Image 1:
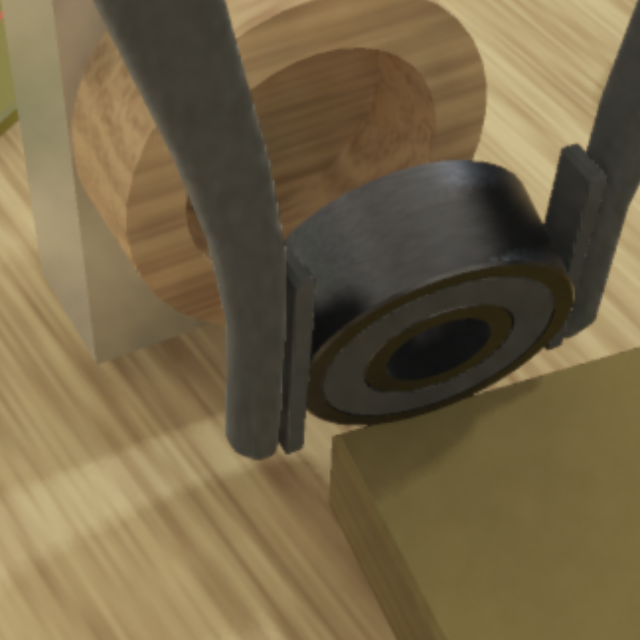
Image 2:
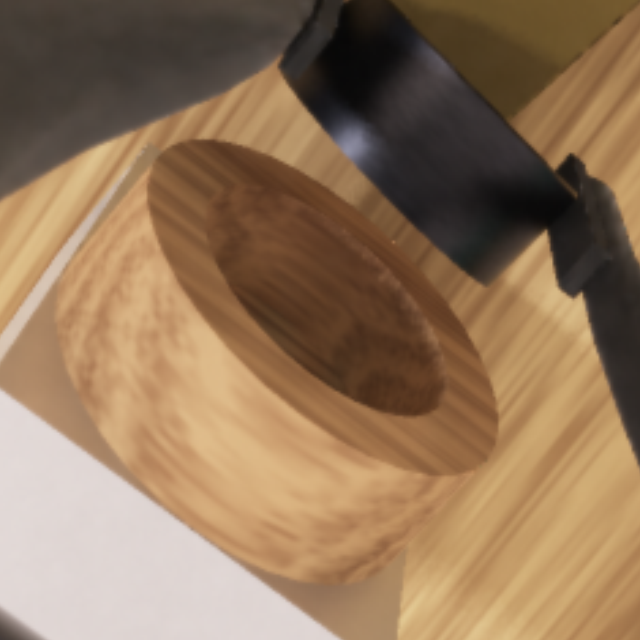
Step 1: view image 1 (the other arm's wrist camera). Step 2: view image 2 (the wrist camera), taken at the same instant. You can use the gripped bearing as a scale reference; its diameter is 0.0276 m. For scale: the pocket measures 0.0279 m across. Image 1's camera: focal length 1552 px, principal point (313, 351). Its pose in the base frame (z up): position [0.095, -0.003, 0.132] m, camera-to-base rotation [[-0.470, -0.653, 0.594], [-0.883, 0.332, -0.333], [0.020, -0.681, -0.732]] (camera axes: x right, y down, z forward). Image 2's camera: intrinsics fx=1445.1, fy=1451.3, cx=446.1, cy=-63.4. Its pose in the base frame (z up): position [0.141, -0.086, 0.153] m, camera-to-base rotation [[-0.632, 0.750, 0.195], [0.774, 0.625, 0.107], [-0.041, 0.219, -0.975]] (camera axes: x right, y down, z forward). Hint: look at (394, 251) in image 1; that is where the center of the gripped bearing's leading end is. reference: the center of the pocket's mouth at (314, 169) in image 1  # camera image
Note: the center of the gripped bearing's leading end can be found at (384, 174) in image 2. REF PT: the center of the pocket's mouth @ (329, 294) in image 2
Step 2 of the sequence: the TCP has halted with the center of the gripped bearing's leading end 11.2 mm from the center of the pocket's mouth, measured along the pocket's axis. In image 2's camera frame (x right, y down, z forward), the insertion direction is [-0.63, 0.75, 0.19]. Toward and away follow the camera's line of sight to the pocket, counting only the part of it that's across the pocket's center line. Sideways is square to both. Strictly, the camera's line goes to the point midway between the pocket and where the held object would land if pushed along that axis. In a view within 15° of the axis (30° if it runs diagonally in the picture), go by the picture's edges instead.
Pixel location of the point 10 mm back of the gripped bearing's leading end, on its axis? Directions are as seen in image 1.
(433, 337)
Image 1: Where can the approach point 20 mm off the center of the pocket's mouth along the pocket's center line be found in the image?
(417, 297)
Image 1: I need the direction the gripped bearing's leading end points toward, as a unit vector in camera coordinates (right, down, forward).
[-0.34, -0.83, 0.44]
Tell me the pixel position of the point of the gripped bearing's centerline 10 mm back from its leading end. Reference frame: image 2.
(462, 97)
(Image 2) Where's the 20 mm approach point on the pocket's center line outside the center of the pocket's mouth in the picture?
(468, 135)
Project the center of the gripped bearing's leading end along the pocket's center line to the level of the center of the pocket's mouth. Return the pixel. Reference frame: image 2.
(308, 261)
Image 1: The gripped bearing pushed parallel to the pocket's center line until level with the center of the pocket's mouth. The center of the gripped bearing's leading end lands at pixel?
(339, 182)
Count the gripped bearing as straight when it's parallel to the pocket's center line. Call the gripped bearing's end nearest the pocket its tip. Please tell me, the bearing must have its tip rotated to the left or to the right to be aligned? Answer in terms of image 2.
To the right.
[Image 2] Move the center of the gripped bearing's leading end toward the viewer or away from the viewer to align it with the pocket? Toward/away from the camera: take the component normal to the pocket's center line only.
Toward
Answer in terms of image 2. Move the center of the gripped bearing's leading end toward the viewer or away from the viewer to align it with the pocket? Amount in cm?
0.22 cm toward
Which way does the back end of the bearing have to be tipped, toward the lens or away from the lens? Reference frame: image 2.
Toward the lens
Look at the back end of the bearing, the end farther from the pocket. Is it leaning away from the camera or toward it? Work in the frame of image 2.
Away
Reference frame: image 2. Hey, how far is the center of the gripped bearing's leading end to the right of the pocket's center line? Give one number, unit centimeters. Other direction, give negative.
-0.34
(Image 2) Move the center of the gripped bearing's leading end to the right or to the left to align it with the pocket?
Right
